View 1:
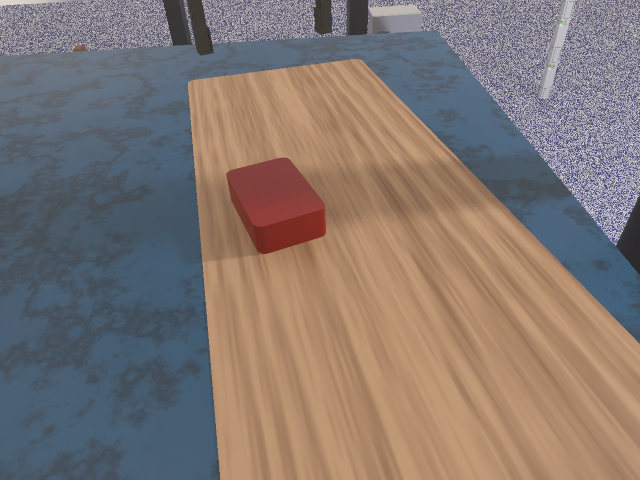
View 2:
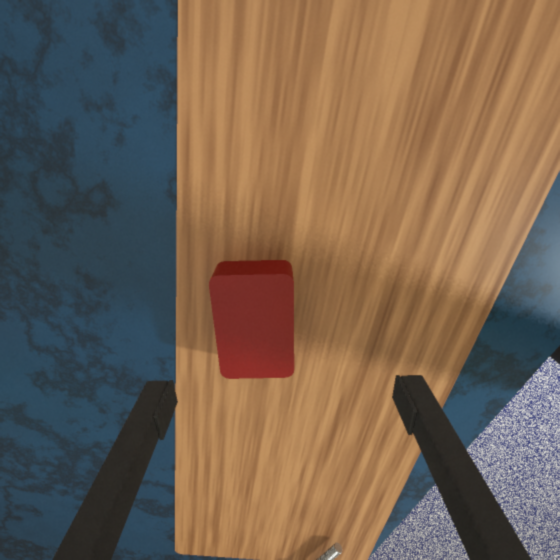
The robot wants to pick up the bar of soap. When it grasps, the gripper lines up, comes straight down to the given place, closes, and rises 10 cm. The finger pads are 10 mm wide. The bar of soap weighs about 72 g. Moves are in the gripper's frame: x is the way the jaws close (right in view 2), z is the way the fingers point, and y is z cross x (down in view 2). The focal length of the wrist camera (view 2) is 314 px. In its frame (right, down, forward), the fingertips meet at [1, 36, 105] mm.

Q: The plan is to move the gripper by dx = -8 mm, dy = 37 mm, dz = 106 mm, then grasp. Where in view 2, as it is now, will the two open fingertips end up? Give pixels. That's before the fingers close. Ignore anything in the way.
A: [218, 317] and [323, 314]

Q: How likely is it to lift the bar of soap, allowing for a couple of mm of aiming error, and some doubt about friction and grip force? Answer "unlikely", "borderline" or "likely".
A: borderline

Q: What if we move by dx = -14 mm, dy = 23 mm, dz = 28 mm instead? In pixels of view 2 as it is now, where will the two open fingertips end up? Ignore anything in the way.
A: [170, 384] and [334, 381]

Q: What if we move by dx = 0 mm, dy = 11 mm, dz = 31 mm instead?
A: [200, 356] and [366, 352]

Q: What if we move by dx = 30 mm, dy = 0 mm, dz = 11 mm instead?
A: [266, 365] and [465, 361]
